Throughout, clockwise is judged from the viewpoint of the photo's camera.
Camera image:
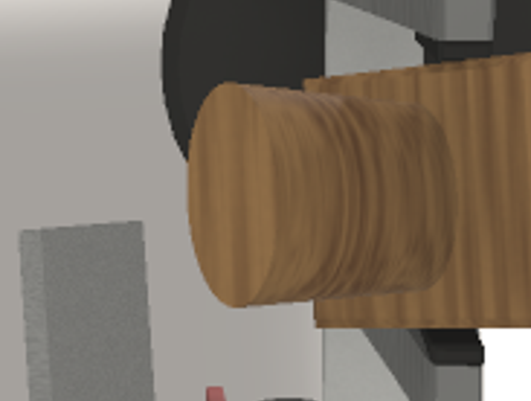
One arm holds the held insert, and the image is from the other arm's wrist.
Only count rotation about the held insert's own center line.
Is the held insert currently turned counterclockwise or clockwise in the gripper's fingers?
Counterclockwise

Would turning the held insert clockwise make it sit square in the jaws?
Yes
